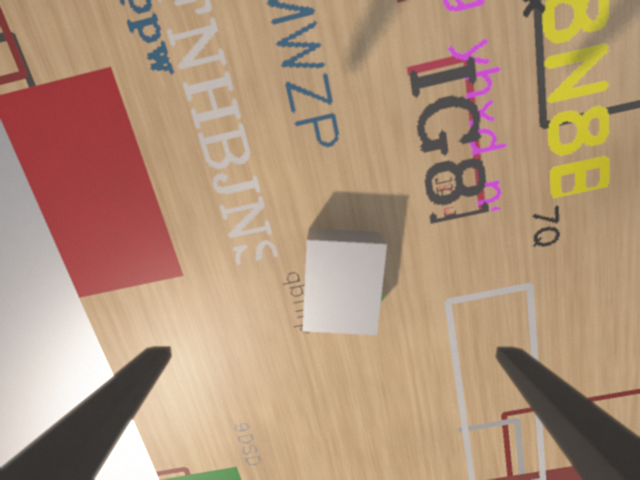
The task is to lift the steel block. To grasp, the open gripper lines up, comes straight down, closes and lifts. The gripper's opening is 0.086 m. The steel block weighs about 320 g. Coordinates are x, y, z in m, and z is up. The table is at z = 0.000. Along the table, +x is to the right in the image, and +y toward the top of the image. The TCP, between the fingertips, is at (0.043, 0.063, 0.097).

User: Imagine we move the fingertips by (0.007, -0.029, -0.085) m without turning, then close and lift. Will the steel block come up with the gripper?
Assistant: Yes
